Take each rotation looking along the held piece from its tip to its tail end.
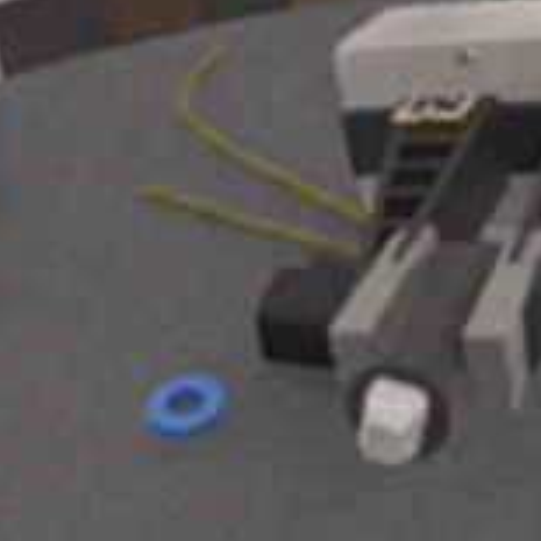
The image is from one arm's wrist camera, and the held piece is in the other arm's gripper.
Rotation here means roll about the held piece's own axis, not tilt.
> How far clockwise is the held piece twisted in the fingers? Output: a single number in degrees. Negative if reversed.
+18.7
